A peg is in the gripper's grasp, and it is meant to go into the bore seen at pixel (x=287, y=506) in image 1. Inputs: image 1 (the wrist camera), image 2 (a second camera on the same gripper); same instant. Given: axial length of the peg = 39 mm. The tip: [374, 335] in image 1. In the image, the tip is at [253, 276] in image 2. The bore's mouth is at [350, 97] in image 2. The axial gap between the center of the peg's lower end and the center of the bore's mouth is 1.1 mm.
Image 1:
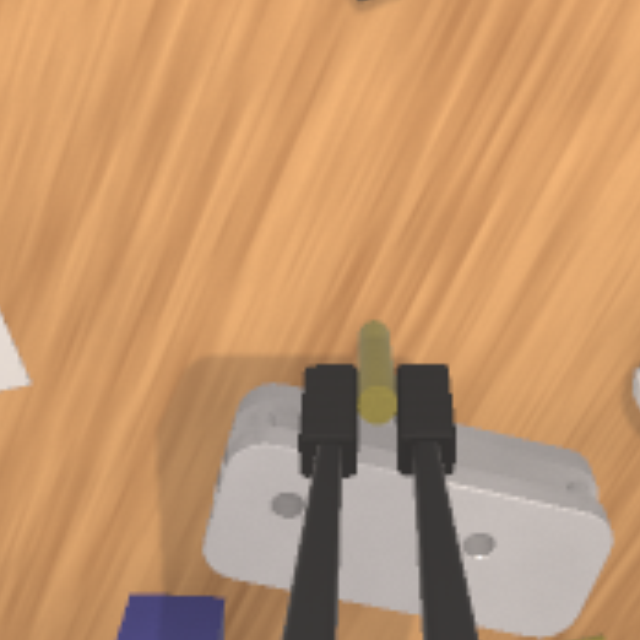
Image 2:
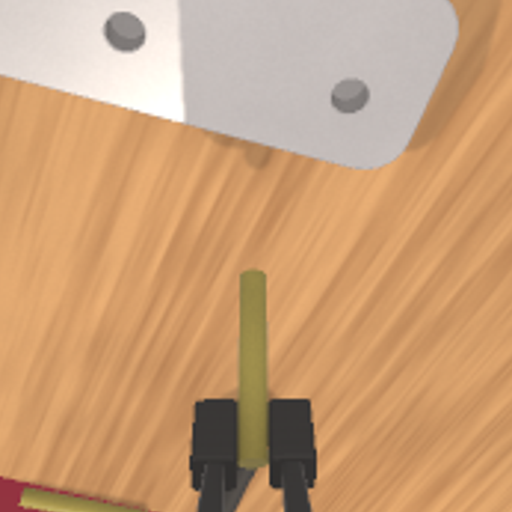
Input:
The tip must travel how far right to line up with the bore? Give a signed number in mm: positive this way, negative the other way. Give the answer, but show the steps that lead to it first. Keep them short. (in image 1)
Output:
Tip at [374, 335], bore at [287, 506]
Gap along the axis ≈ 1.1 mm
Pushed straight in, it lands at [374, 332]
Its miss has a component of 75.6 px right
Scale that way ≈ 5.19 px/mm
Offset = 75.6 / 5.19 = 14.6 mm
Final answer: -14.6
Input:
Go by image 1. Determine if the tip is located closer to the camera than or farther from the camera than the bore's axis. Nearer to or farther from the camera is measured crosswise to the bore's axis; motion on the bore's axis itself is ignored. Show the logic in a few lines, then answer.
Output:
Image 1: tip at [374, 335], bore at [287, 506]
Image 2: tip at [253, 276], bore at [350, 97]
Let g be the gap along the axis, d the offset away from image 1's camera, and s the offset to the right in image 1
s ≈ 14.6 mm
In image 1 it looks -30.4 mm out along the axis: 0.68 g + 0.73 d - 0.04 s = -30.4
In image 2 it looks 30.4 mm out along the axis: 0.45 g - 0.83 d - 0.33 s = 30.4
Solving: g = 1.1 mm, d = -41.8 mm
Final answer: Closer
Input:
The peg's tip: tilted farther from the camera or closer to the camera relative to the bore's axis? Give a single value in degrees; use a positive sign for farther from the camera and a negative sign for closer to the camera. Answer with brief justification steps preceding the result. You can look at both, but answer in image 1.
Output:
If it were straight, the peg would be seen about 33° from end-on
It's seen about 14° from end-on
Its rear end leans 33 - 14 = 19° closer to the camera, so its tip points farther from the camera
Final answer: 19
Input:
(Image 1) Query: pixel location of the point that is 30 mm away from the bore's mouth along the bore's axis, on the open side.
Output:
[274, 633]
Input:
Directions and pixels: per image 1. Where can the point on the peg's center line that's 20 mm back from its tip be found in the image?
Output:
[375, 366]
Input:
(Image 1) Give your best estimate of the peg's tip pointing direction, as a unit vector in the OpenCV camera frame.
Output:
[-0.05, -0.06, 1.00]
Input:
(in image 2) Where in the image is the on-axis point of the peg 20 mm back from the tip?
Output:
[253, 364]
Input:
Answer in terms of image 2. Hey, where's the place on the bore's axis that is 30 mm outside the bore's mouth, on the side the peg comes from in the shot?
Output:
[372, 187]
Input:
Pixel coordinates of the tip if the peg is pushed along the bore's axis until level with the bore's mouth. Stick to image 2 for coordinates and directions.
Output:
[253, 273]
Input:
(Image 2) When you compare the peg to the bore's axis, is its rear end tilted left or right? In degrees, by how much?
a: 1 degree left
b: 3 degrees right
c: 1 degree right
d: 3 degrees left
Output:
d
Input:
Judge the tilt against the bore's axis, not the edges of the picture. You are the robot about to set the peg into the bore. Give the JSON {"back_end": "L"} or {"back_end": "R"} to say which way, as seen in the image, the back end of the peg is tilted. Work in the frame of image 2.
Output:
{"back_end": "L"}
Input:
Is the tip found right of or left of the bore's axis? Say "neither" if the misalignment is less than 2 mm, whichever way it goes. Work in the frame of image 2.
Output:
Left
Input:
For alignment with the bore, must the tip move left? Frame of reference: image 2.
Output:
No
